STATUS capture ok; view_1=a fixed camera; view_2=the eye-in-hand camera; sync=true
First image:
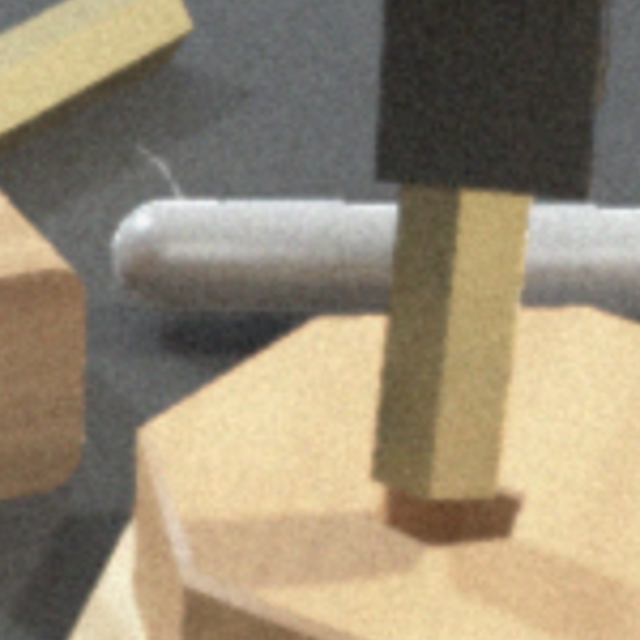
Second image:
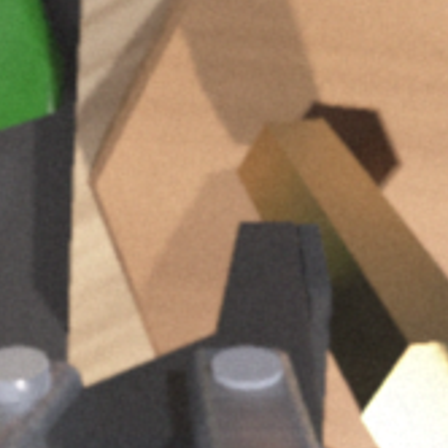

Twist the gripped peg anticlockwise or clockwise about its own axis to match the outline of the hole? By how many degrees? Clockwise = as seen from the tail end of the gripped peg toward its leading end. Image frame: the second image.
clockwise, 5°

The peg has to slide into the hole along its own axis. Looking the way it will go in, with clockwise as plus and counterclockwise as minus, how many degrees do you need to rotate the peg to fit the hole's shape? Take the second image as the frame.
+5°

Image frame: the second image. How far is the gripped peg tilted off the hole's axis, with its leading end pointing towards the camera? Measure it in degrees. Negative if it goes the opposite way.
4

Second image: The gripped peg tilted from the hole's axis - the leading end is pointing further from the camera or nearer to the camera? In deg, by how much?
nearer, 4°

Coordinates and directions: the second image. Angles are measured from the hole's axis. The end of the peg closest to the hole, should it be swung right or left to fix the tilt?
It should be swung right.

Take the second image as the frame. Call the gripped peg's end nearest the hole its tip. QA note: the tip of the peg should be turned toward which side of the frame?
Right

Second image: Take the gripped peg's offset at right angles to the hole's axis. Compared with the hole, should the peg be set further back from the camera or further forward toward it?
Further back

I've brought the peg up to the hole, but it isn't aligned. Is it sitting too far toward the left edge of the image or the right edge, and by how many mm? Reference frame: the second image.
The left edge, 6 mm
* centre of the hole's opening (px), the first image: (447, 506)
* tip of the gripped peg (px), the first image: (435, 476)
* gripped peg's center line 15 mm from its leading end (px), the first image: (451, 327)
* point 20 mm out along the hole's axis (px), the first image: (460, 324)
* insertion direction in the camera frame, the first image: [-0.06, 0.90, 0.44]
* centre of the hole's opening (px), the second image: (338, 158)
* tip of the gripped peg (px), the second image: (292, 168)
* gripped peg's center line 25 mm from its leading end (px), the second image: (350, 257)
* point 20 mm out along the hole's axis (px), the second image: (354, 218)
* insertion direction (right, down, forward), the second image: [0.00, -0.50, 0.87]
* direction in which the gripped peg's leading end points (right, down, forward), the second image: [-0.18, -0.51, 0.84]
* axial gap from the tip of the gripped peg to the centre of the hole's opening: 7 mm
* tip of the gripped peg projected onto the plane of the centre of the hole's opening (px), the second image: (290, 150)
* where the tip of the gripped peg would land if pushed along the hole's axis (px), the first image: (431, 535)

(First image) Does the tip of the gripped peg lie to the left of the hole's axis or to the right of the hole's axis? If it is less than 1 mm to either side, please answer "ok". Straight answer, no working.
left
